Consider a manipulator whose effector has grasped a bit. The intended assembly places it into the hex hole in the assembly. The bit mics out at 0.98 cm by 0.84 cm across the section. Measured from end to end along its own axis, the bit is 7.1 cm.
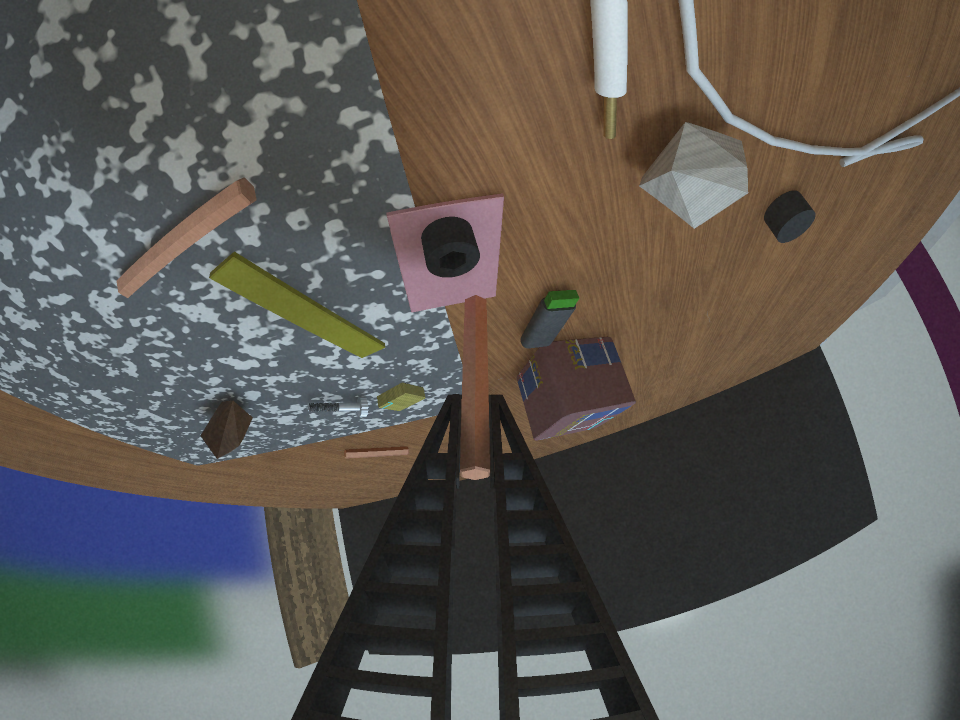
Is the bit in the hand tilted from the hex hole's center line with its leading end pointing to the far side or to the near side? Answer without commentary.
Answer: Far side
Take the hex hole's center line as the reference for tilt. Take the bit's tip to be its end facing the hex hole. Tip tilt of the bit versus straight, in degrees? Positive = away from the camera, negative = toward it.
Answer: +17°
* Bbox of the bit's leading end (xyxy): [466, 295, 484, 310]
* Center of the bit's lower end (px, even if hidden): (475, 303)
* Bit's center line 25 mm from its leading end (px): (475, 350)
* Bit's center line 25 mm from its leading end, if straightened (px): (490, 358)
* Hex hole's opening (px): (453, 261)
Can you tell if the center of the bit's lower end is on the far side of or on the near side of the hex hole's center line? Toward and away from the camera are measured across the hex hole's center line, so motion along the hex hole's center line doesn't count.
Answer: Far side
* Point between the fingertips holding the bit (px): (475, 399)
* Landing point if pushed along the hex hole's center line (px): (473, 296)
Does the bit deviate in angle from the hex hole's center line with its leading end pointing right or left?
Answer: Right
